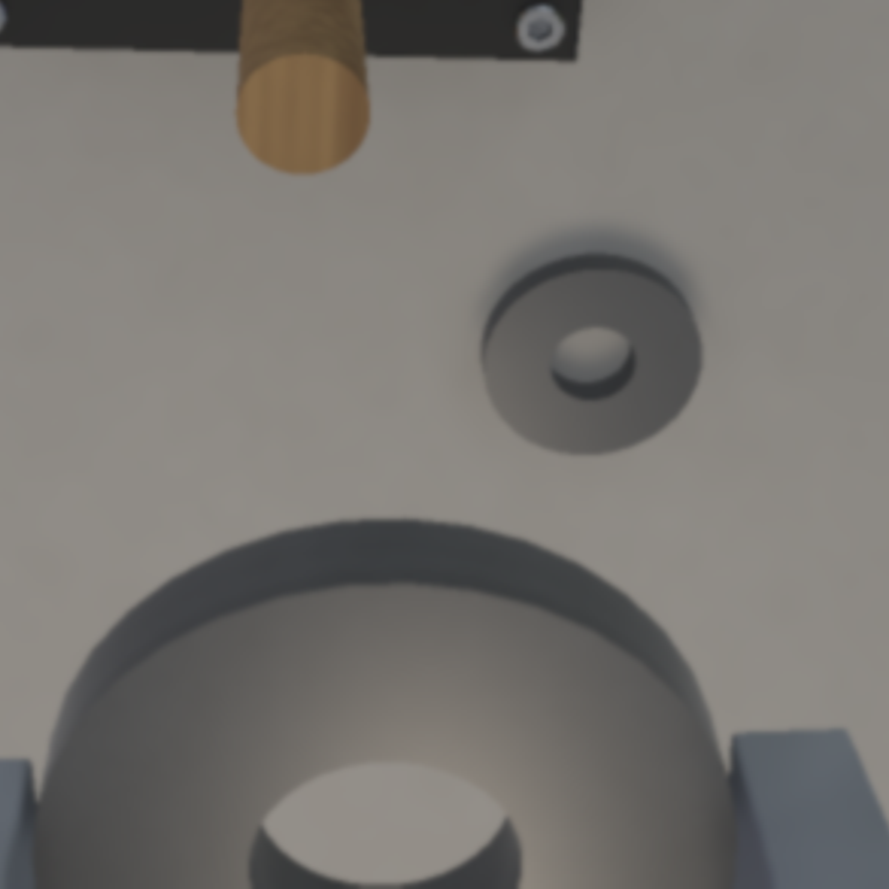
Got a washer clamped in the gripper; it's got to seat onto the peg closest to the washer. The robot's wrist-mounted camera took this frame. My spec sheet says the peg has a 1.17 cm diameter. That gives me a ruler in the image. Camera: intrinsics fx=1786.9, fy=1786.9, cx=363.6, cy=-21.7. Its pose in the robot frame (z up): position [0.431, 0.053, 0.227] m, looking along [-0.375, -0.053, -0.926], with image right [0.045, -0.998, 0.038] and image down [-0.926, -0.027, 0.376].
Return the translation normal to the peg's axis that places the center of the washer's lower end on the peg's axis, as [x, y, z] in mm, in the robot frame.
[-0.2, 3.4, 0.0]

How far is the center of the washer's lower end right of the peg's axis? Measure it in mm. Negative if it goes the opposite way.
3

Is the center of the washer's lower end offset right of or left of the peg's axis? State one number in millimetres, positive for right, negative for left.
3

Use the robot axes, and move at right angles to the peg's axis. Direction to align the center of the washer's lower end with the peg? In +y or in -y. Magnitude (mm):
+y, 3 mm

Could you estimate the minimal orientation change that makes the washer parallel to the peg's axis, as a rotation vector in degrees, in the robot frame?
[1, -1, 0]

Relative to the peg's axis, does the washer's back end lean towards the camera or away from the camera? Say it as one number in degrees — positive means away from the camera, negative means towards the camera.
-0.6

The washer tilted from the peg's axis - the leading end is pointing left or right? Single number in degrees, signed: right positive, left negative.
1.2

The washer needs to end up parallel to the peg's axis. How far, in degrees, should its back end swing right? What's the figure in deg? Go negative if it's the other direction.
1.2

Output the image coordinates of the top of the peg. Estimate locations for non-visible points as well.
[303, 115]

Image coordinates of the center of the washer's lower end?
[383, 788]

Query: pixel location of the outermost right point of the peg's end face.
[370, 112]

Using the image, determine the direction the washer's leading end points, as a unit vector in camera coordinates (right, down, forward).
[-0.02, -0.37, 0.93]

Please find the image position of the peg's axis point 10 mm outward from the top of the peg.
[304, 169]

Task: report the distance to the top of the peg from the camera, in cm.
15.6 cm

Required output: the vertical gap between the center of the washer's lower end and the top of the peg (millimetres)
74 mm

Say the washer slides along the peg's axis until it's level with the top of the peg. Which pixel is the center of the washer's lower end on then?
[342, 113]

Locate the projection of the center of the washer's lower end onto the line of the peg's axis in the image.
[313, 791]
